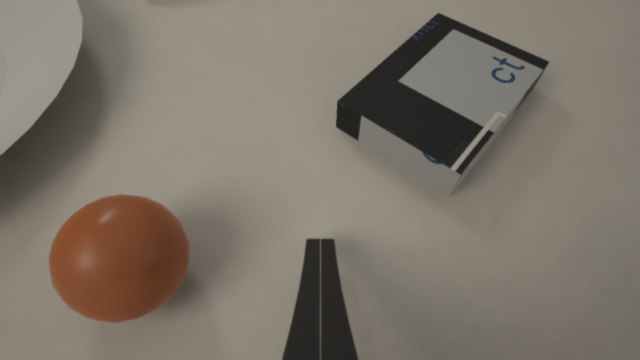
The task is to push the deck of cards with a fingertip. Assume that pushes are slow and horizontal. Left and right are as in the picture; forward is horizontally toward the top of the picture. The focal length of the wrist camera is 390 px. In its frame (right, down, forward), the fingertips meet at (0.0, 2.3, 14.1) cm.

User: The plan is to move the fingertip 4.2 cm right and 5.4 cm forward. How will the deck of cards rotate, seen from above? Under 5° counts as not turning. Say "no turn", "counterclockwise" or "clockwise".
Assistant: no turn

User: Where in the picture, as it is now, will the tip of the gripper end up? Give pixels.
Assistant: (416, 128)

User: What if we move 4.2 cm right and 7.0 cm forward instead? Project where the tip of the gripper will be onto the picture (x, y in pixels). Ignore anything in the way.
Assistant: (410, 102)
